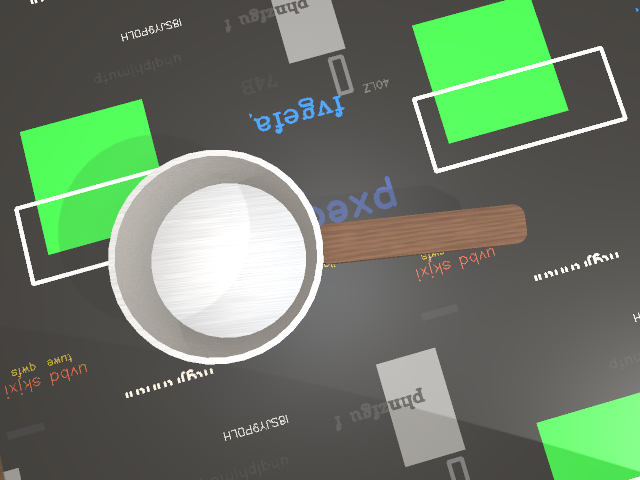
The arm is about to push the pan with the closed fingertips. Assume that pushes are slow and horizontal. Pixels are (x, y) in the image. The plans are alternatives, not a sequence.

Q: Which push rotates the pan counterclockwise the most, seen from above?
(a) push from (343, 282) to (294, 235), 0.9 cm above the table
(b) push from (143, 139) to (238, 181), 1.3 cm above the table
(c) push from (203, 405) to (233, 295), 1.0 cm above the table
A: (a)
